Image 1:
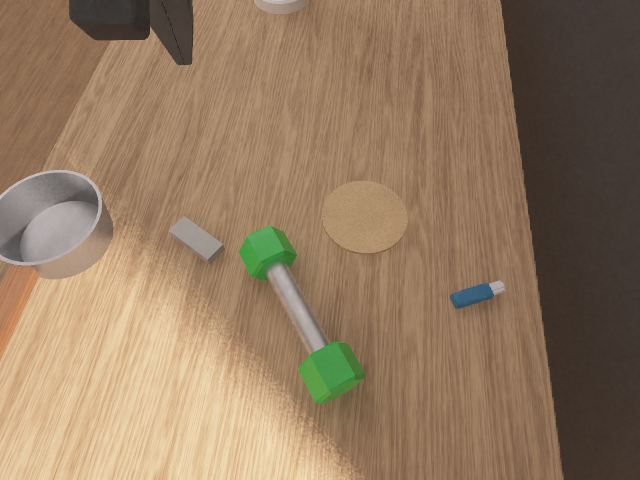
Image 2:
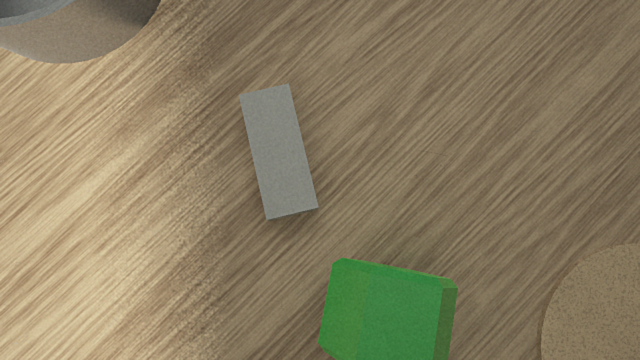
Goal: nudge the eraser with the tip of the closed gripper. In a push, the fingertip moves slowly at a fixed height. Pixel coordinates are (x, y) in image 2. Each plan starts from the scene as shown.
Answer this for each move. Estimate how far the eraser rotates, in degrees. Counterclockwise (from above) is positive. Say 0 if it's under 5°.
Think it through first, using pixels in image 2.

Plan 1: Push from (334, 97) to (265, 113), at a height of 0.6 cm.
Center of mass: (279, 152)
Looking along the push, its line passes 2.1 cm right of the center of mass.
Pushing on the right turns it counterclockwise.
Answer: 28

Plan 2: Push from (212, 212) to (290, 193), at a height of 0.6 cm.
Center of mass: (279, 152)
Looking along the push, its line passes 2.0 cm right of the center of mass.
Pushing on the right turns it counterclockwise.
Answer: 26

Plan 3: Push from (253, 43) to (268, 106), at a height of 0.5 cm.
Center of mass: (279, 152)
The line of the push goes through the center of mass.
That leaves almost no lever to turn it.
Answer: 0
